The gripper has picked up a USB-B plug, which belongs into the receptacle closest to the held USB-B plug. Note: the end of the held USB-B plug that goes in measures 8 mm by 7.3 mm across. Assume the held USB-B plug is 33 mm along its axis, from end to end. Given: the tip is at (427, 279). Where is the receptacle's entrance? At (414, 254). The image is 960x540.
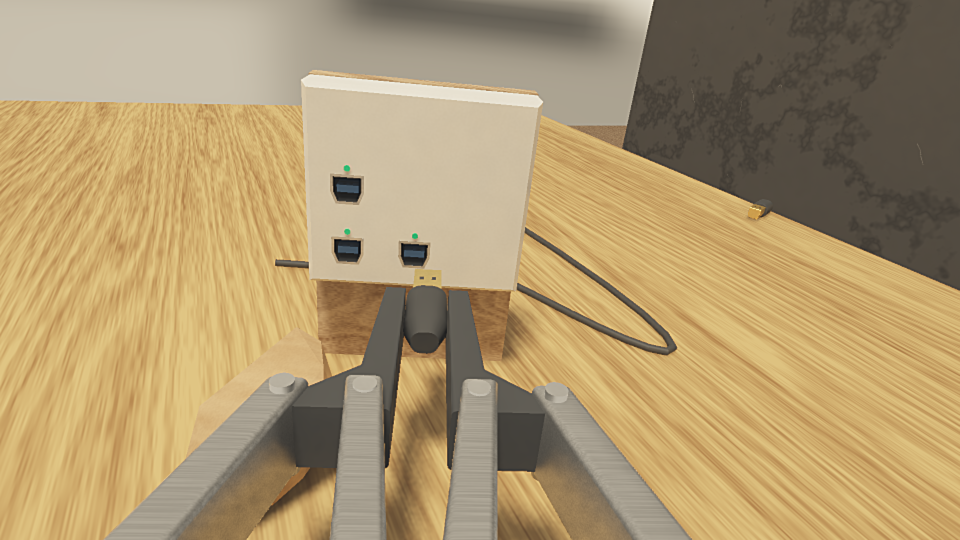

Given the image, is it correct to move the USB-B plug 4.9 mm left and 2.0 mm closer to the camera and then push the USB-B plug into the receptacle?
Yes. It's already straight, so go ahead.
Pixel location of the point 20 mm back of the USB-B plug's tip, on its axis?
(425, 315)
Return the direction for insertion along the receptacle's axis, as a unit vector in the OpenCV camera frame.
[-0.06, -0.44, 0.89]
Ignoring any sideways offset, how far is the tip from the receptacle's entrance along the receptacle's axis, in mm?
12.7 mm
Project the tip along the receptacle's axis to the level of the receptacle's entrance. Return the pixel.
(428, 261)
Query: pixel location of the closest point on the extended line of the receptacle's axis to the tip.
(412, 272)
